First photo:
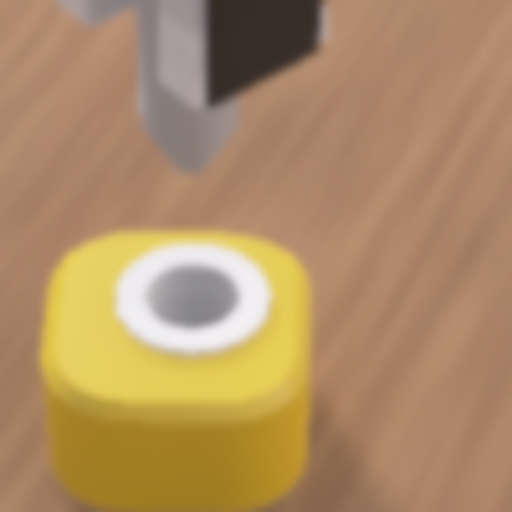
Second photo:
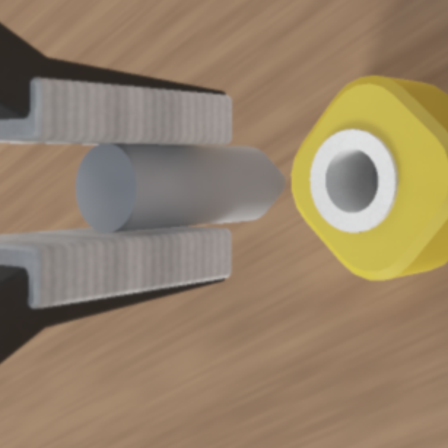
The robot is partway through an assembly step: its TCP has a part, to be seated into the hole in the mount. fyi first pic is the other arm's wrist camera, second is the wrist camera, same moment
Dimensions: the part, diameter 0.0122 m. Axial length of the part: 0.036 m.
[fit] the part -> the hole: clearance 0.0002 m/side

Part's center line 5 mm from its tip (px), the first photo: (190, 131)

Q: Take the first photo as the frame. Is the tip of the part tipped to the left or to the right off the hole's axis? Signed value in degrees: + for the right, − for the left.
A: 0
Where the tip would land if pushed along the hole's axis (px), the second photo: (351, 180)
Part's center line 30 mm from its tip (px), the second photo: (140, 186)
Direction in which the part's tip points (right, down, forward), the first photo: [-0.03, 0.71, 0.70]
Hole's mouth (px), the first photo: (192, 296)

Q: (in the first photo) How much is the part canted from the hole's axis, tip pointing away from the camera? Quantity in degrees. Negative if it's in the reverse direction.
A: 0
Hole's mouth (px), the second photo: (351, 180)
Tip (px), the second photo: (275, 182)
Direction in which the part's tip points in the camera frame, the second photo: [0.53, 0.02, 0.85]
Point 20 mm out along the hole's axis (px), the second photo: (285, 182)
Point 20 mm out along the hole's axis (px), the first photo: (190, 179)
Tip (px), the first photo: (190, 162)
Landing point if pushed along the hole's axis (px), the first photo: (192, 296)
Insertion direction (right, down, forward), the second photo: [0.53, 0.02, 0.85]
